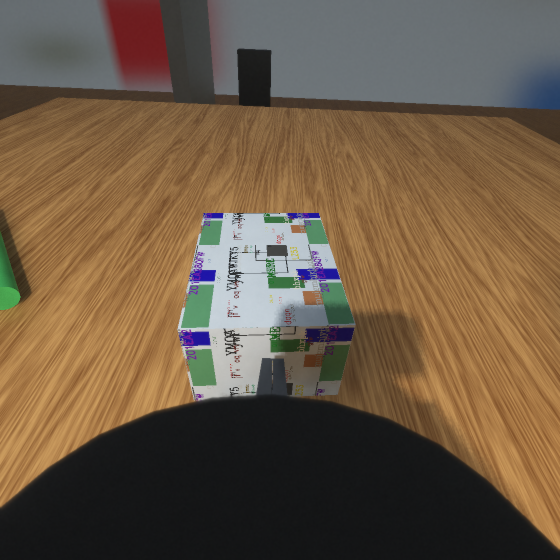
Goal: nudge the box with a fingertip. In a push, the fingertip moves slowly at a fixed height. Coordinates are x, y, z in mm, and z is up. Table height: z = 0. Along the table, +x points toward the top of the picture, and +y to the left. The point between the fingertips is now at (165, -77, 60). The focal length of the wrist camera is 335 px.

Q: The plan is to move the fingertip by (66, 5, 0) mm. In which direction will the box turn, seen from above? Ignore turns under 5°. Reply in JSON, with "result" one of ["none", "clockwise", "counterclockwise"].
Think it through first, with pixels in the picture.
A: The push goes from (272, 379) to (266, 287).
In the picture, it goes mostly up.
The center of mass is at (264, 295). Projected to the push's height, it's at (264, 265).
The push's line passes through the center of mass.
Pushing up, through the center of mass, slides it with almost no turn.
Answer: {"result": "none"}

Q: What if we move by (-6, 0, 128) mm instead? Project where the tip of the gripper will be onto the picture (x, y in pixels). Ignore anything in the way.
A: (284, 47)

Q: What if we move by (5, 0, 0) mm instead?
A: (271, 370)
